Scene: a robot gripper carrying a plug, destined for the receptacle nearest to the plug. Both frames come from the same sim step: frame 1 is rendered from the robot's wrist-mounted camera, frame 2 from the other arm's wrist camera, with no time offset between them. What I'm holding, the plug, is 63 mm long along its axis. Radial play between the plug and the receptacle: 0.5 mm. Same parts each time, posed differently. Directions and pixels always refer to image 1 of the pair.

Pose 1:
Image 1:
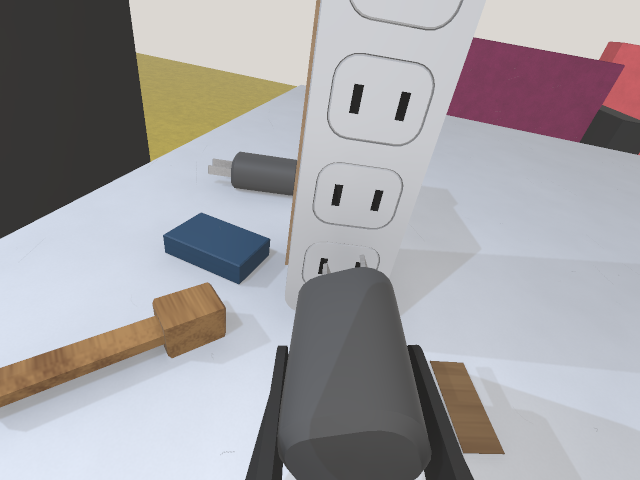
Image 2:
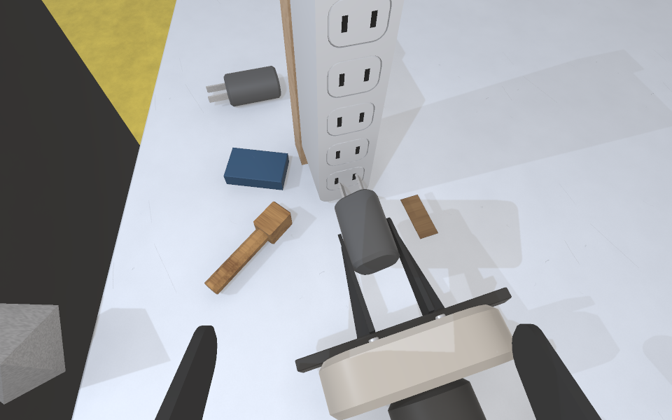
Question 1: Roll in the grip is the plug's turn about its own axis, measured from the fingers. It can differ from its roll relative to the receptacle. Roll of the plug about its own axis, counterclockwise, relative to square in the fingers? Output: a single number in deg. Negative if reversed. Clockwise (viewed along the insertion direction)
18

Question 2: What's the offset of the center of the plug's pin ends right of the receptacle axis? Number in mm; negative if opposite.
2

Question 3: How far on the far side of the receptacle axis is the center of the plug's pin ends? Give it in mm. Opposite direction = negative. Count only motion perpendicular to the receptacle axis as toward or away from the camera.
-5

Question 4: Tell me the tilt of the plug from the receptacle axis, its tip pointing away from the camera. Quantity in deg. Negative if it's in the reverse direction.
5

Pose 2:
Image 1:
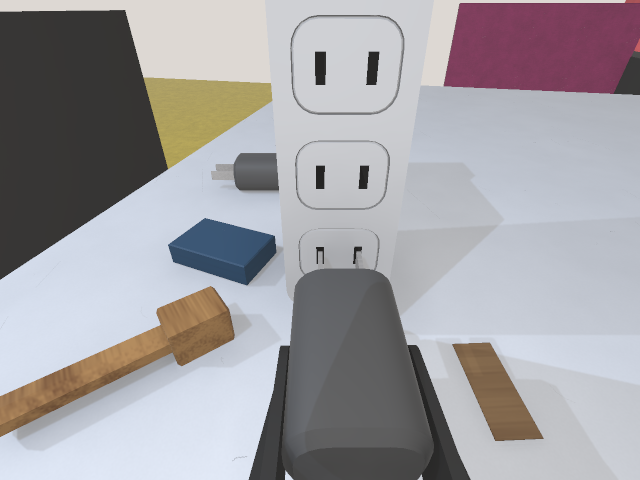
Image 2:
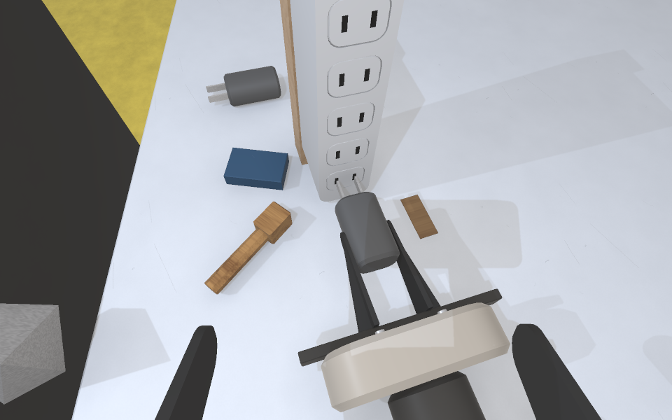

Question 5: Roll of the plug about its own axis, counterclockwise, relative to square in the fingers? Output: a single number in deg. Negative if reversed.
0

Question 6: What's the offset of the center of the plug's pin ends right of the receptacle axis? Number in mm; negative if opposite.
0

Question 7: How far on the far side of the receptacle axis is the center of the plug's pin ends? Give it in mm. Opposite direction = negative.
0

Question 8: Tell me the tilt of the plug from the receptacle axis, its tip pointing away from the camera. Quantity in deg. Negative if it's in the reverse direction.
0

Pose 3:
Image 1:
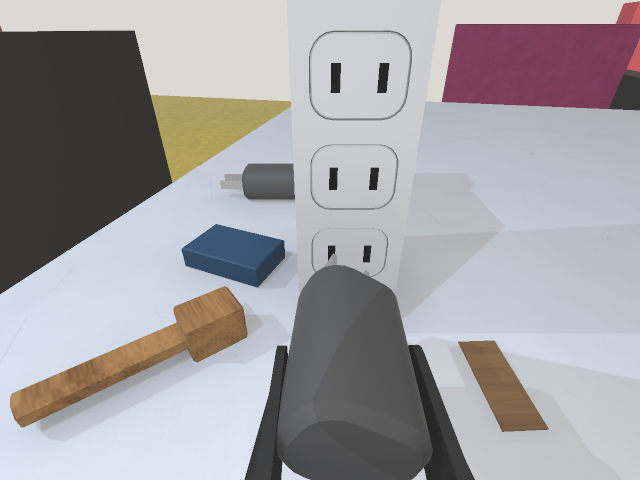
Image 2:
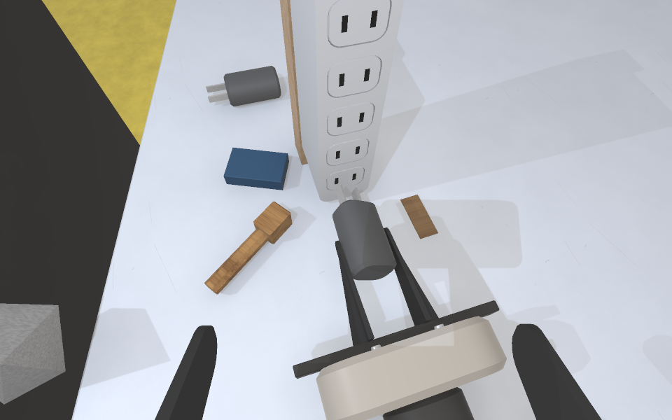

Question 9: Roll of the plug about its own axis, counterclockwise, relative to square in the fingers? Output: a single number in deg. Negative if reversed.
-29

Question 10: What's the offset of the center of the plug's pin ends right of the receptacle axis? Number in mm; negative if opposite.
-2

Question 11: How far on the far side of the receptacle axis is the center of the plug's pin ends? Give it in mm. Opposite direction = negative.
1

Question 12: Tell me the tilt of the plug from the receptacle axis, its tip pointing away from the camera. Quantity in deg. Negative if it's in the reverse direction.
5

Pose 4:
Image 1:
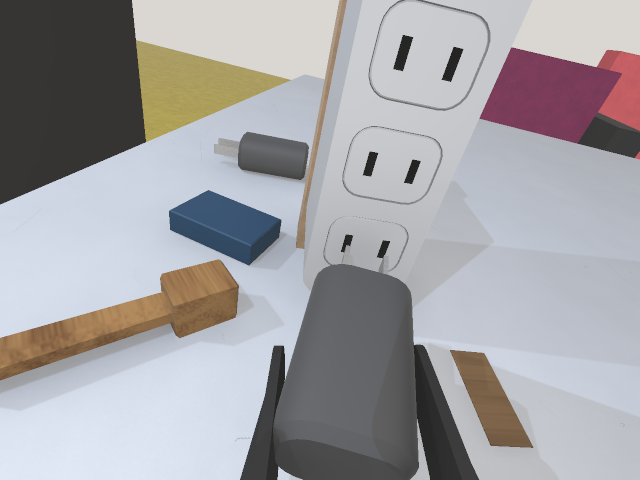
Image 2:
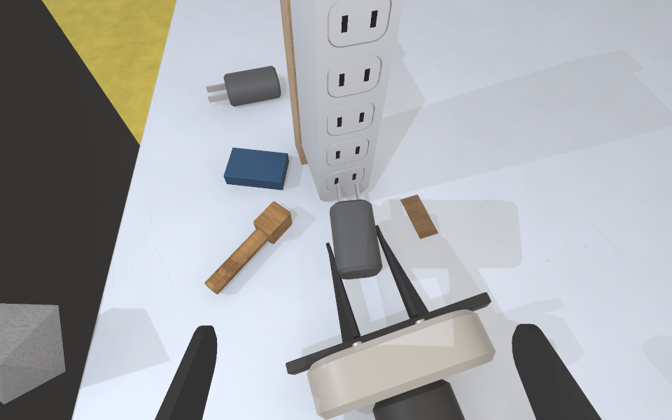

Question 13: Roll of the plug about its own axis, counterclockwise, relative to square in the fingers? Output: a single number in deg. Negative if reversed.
-11

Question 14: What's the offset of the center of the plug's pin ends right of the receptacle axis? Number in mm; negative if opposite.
-1

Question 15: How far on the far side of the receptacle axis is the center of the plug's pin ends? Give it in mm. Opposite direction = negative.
2
